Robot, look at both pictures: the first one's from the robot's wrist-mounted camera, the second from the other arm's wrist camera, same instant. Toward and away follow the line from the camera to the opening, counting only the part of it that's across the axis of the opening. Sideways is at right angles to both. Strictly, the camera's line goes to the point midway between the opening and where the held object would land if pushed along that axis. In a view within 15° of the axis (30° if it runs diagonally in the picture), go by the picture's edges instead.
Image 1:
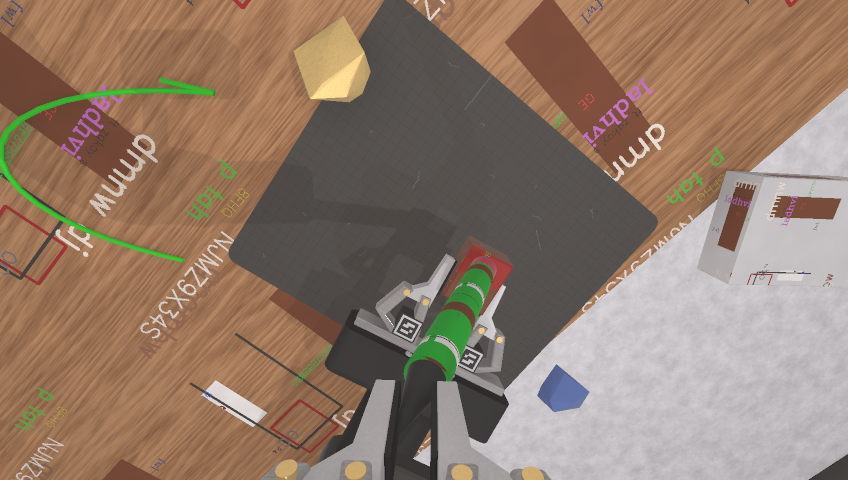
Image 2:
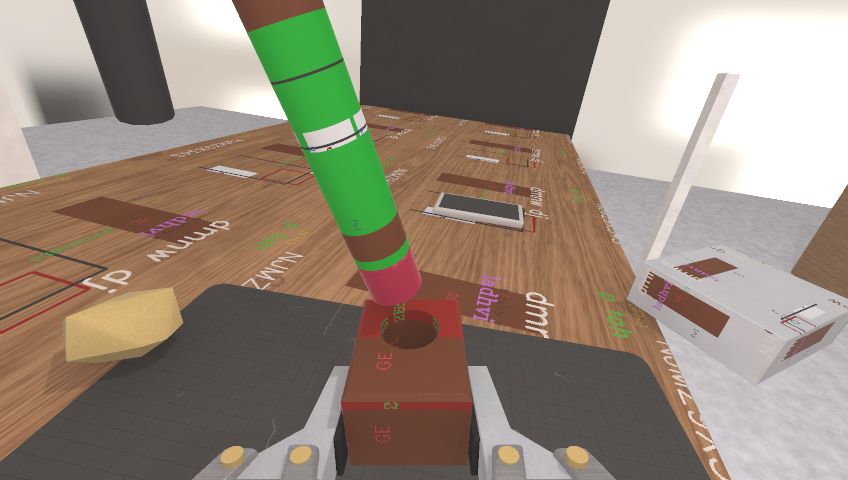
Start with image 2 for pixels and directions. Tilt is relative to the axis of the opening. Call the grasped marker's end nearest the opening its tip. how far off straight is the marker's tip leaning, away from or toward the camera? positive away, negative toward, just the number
+6°
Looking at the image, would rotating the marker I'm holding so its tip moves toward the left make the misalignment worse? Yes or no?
No
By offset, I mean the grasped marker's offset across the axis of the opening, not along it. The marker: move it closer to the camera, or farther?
Closer
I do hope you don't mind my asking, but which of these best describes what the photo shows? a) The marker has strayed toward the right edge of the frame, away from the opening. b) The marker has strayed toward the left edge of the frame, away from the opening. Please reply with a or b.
b
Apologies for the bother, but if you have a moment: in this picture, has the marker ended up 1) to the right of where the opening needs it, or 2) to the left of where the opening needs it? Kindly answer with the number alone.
2
